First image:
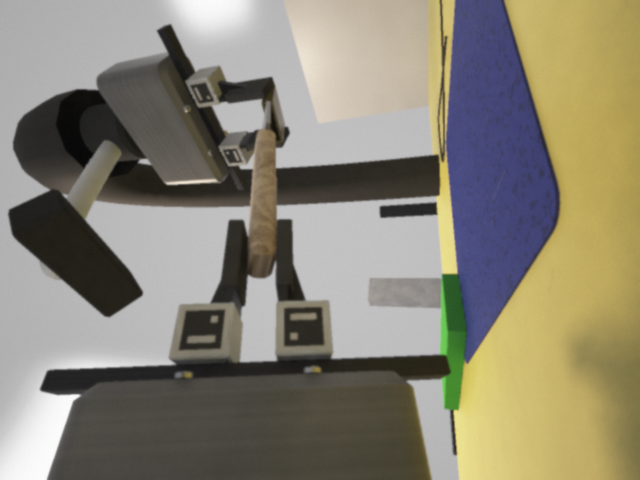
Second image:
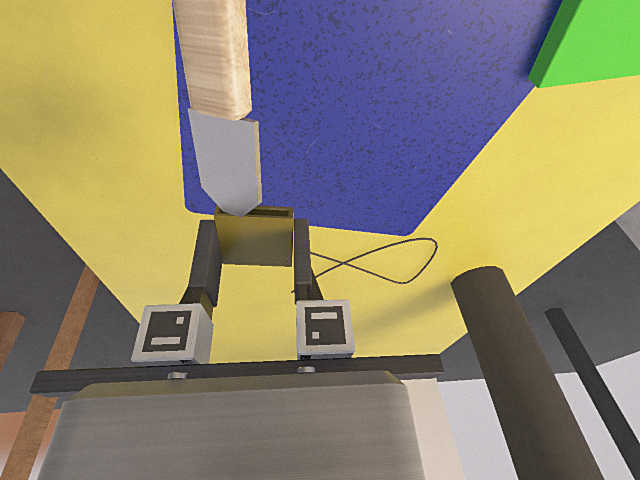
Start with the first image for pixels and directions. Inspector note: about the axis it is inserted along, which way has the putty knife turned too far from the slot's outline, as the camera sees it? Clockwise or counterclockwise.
clockwise
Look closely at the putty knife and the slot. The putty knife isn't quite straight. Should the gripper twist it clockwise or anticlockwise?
anticlockwise
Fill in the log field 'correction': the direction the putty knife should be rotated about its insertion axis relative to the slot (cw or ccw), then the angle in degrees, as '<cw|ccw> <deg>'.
ccw 25.1
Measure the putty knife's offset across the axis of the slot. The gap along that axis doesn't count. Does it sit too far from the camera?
No.
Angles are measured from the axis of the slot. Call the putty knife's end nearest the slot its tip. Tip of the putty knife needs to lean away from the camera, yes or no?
No
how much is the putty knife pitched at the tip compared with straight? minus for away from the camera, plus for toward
-1.7°
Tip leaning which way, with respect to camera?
Away from the camera.
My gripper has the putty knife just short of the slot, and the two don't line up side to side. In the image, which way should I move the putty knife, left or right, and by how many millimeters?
Right, 5 mm
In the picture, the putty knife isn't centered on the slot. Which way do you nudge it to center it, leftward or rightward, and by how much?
Rightward, 5 mm
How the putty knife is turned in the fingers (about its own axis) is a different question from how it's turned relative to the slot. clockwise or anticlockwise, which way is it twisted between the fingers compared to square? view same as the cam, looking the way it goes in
clockwise
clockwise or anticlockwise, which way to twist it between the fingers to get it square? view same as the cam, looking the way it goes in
anticlockwise
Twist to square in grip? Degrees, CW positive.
-13.7°
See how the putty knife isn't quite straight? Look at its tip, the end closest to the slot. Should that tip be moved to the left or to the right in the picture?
Right
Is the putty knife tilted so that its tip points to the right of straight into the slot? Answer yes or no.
no
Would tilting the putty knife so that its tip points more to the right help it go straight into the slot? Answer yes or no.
yes
